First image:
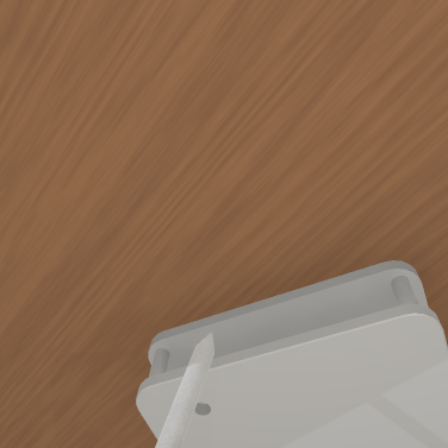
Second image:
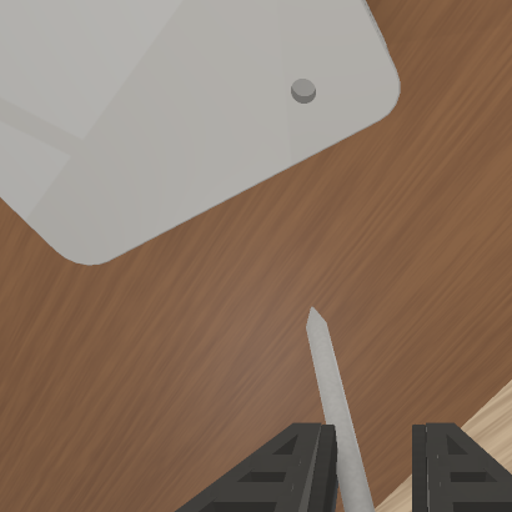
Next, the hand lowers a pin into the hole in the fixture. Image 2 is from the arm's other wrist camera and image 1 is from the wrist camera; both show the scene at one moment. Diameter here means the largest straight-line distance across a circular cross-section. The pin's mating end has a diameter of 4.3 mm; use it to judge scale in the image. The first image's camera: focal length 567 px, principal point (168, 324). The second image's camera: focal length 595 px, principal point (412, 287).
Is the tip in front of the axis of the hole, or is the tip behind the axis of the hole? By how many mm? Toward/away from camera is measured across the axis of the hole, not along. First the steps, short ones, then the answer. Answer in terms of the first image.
The first image: tip at (211, 333), hole at (202, 408)
The second image: tip at (312, 307), hole at (303, 91)
Let g be the gap along the axis, d the offset away from the first image's camera, and s the offset to the right in the first image
s ≈ -0.1 mm
In the first image it looks -16.8 mm out along the axis: 0.68 g + 0.73 d = -16.8
In the second image it looks 44.4 mm out along the axis: 0.29 g - 0.95 d + 0.1 s = 44.4
Solving: g = 19.2 mm, d = -40.9 mm
=> 40.9 mm in front

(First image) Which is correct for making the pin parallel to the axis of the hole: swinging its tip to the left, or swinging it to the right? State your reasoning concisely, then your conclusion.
Tip at (211, 333)
30 mm back along its center line: (176, 425)
If it were straight, that would be at (199, 429)
The difference has a component of 23.2 px to the left
At about 5.51 px/mm, that's 23.2 / 5.51 = 4.2 mm
Its back end leans asin(4.2 / 30) = 8° that way, so its tip points to the right
=> left
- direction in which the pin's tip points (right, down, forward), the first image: [0.27, -0.54, 0.79]
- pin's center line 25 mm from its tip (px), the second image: (330, 388)
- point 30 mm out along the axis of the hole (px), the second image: (300, 147)
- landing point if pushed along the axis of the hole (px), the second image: (312, 261)
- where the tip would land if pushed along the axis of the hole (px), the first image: (216, 290)
